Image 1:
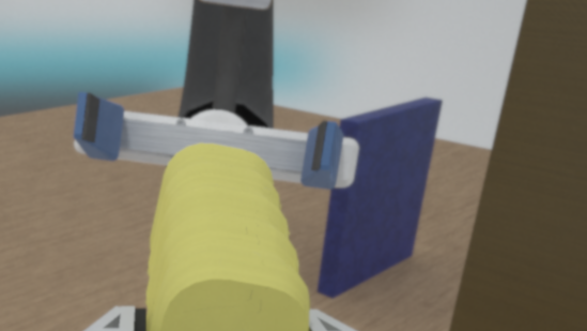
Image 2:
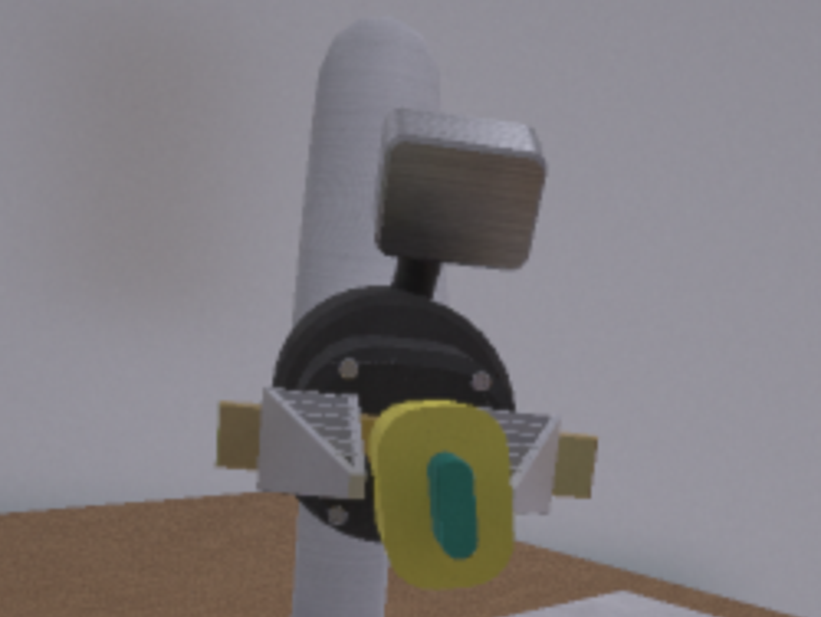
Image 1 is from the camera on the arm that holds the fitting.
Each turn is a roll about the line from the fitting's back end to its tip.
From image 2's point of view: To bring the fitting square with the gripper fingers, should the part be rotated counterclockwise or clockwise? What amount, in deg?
clockwise, 10 degrees
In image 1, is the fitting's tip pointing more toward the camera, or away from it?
away
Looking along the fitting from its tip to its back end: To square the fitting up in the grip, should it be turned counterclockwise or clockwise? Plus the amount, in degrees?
clockwise, 10 degrees
